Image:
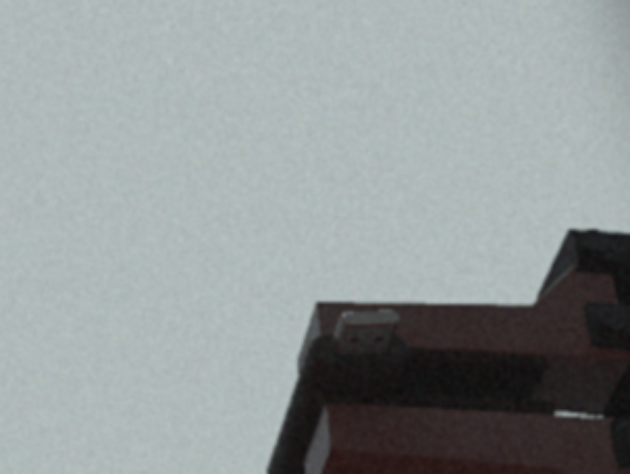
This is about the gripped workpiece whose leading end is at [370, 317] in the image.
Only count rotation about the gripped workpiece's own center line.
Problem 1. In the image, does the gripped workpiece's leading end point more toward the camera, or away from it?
Toward
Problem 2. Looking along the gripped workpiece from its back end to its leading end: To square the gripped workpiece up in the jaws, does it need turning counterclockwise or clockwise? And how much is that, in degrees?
Counterclockwise, 5.9°
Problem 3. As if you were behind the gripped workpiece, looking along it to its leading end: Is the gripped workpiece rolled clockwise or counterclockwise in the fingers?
Clockwise
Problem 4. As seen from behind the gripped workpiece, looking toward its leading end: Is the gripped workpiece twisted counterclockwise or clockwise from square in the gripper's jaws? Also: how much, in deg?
Clockwise, 5.9°
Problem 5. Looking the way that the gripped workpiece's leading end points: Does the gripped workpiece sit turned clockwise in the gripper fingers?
Yes
